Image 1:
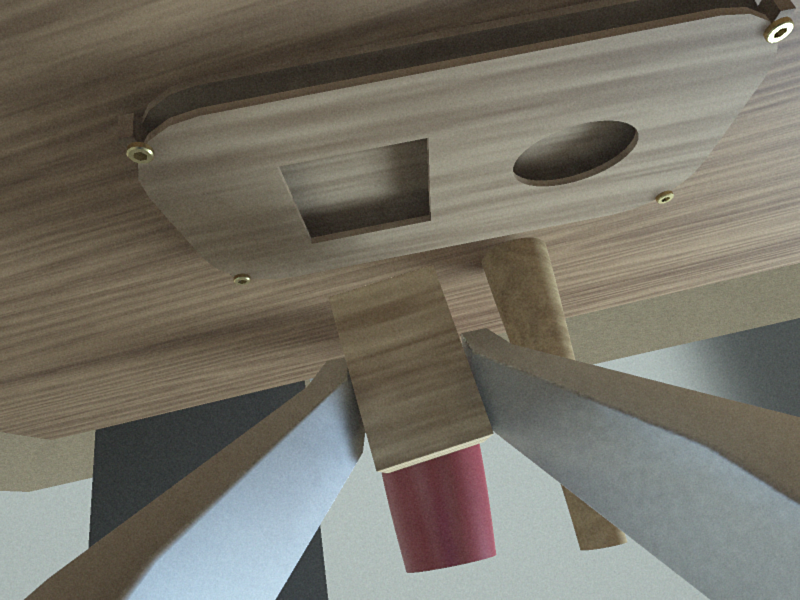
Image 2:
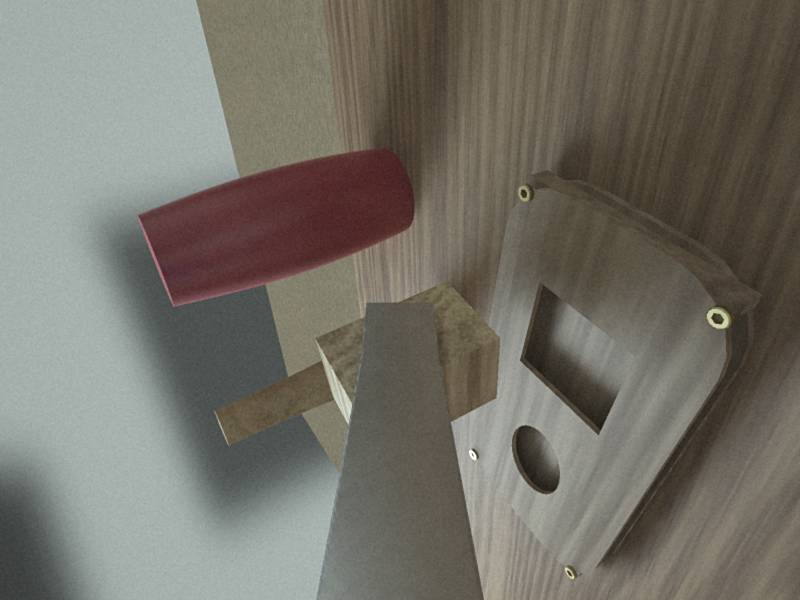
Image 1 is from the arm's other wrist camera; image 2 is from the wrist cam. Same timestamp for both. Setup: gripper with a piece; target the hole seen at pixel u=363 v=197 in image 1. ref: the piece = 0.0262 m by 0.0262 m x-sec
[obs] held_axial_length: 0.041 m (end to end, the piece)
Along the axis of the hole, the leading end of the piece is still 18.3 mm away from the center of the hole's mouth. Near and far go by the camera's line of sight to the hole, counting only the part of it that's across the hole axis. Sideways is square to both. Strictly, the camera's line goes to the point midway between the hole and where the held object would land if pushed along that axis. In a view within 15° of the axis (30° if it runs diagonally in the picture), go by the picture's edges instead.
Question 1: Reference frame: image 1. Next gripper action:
Tilt the piece's rear end 7° to the left and 4° nearer to the camera, pivoting on its tip. Move the piece 20.5 mm nearer to the camera. Then slide it straight in.

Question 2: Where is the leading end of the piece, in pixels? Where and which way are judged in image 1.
(386, 298)

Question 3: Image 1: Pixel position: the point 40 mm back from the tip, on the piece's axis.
(434, 450)

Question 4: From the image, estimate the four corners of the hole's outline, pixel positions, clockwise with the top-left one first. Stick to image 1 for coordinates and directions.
(276, 166), (428, 137), (431, 220), (311, 243)

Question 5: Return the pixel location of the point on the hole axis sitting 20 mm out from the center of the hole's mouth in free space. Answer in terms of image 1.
(376, 269)

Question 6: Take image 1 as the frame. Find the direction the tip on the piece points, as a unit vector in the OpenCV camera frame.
[-0.29, -0.90, 0.33]

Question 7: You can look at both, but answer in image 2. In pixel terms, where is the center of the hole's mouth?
(569, 359)

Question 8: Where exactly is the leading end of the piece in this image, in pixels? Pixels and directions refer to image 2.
(471, 339)

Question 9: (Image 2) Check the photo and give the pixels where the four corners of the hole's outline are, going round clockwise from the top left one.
(539, 281), (635, 356), (598, 435), (519, 360)

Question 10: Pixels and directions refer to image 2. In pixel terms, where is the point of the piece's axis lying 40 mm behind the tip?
(346, 399)

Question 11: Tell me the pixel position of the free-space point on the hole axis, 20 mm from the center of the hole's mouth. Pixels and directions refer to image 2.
(514, 388)

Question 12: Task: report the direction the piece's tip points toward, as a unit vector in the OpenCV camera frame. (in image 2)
[0.88, -0.38, 0.28]

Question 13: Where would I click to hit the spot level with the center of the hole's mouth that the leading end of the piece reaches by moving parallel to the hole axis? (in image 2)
(519, 317)

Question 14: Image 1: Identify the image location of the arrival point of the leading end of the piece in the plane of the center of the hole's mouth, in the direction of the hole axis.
(375, 239)
